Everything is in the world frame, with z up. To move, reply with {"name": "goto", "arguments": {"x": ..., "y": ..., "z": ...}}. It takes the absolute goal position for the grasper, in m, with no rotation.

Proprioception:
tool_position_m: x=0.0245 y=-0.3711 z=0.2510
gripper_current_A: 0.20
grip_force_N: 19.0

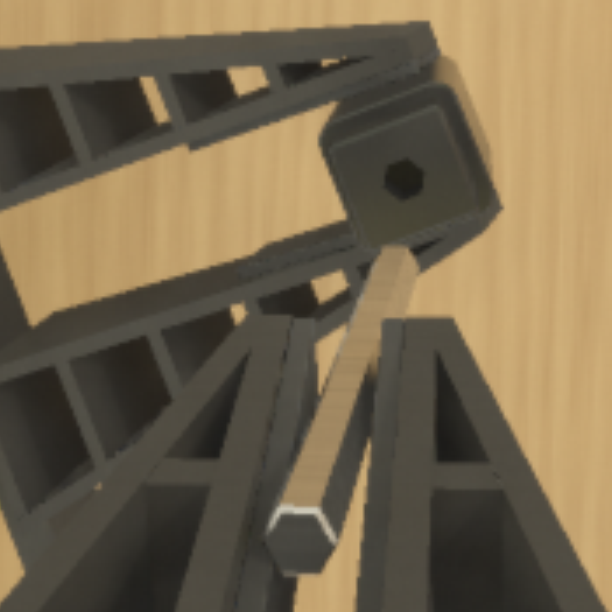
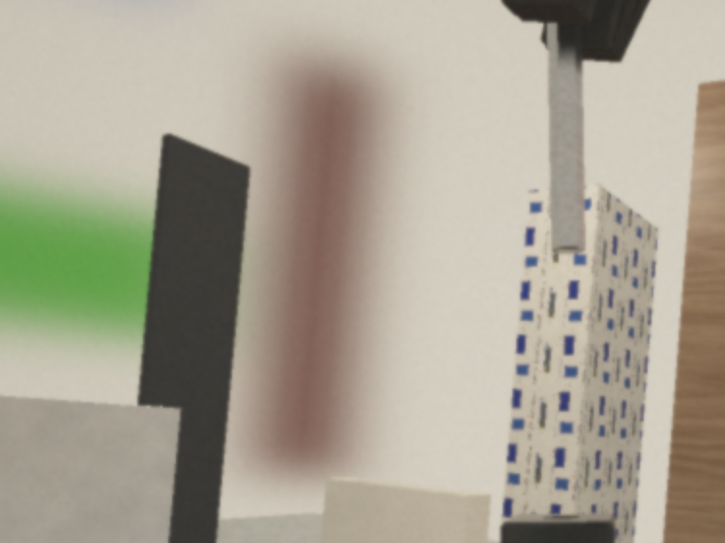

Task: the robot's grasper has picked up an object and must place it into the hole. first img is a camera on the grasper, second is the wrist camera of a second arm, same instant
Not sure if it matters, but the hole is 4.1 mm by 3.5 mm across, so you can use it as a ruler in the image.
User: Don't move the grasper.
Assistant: {"name": "goto", "arguments": {"x": 0.0245, "y": -0.3711, "z": 0.2510}}
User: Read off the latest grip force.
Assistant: 19.0 N
